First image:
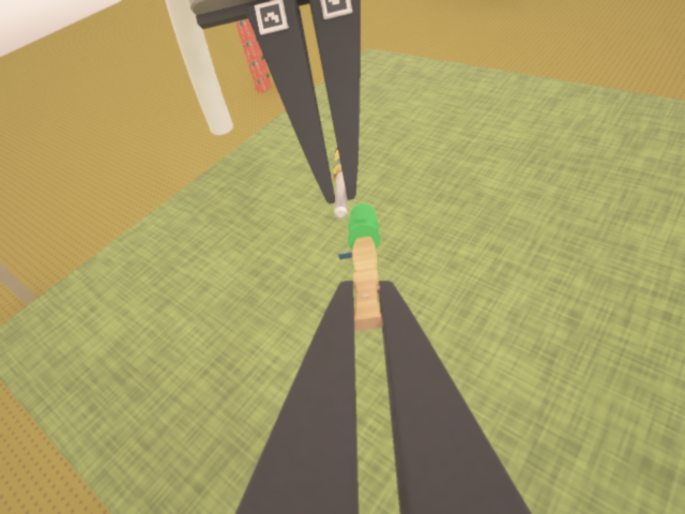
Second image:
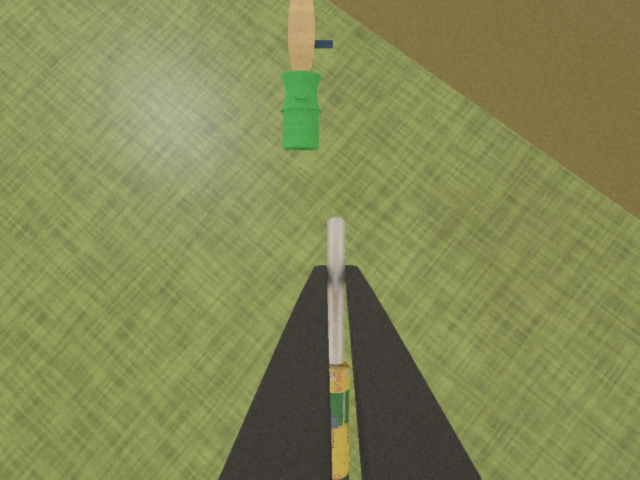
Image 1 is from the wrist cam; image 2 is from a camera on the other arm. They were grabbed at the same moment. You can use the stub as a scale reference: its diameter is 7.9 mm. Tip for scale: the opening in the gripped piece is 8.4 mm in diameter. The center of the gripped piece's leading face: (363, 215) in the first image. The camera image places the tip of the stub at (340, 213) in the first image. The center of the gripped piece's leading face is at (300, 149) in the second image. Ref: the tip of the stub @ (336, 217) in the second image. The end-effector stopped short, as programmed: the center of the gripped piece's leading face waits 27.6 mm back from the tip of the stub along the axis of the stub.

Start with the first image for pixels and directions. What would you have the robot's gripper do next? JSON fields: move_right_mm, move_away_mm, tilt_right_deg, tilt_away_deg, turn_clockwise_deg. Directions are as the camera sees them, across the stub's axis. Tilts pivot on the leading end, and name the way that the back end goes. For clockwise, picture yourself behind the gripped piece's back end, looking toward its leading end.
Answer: {"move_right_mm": -12.4, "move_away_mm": 11.3, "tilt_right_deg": 1, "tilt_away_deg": 0, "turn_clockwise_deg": 0}
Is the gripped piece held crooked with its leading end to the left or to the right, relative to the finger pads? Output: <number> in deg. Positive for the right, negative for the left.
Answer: 1
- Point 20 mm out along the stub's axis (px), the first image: (340, 228)
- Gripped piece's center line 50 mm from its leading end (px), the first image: (365, 264)
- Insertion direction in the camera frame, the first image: [0.01, -0.50, 0.87]
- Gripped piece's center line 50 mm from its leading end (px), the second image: (301, 14)
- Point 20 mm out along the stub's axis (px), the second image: (336, 169)
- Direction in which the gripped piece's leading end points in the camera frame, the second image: [-0.01, 0.99, 0.12]
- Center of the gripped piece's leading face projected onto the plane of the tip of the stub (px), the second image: (301, 219)
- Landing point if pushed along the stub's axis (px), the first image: (361, 195)
